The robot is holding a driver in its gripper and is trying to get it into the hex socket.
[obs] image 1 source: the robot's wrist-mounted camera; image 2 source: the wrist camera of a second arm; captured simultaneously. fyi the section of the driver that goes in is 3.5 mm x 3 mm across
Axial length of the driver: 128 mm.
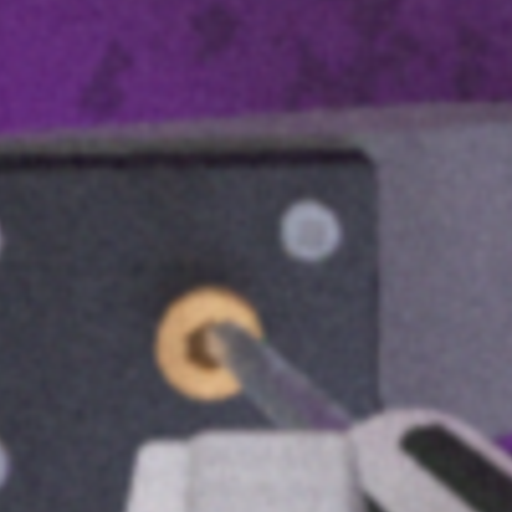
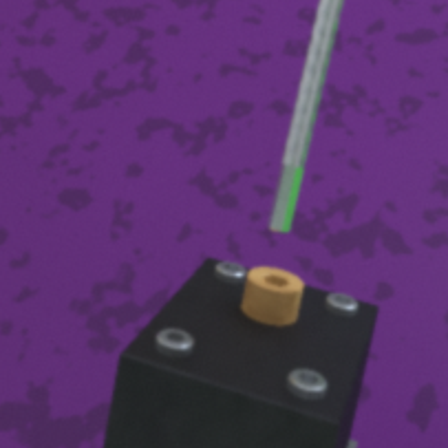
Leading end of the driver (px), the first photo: [227, 339]
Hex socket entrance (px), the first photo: [210, 346]
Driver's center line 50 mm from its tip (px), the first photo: [347, 454]
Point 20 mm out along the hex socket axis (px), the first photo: [204, 383]
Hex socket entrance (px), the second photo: [275, 279]
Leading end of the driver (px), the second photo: [277, 229]
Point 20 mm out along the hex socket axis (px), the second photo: [301, 152]
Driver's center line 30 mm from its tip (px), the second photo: [323, 35]
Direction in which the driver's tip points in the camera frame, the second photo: [-0.23, 0.97, 0.01]
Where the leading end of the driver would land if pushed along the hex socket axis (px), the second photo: [268, 273]
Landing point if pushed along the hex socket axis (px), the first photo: [228, 328]
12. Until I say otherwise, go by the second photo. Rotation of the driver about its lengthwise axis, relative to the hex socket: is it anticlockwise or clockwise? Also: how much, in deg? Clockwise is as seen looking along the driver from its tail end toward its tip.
Hard to tell from this view: somewhere between 16° clockwise and 12° anticlockwise. A closer look or another angle would help.
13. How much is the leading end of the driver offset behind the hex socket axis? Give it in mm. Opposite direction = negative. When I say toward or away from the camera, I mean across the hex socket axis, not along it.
1.7
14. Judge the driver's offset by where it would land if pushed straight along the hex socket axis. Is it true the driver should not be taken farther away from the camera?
Yes
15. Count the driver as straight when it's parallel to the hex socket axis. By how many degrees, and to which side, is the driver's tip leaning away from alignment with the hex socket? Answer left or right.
2 degrees, left
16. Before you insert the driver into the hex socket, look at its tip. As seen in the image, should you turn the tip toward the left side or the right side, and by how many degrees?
The right side, 2 degrees
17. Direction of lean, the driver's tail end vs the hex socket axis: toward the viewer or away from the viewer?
Away
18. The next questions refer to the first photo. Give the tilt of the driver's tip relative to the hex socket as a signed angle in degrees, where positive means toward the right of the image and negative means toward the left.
-9°
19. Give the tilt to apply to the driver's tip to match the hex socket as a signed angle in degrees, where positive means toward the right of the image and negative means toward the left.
+9°
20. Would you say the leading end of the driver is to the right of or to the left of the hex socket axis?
Right
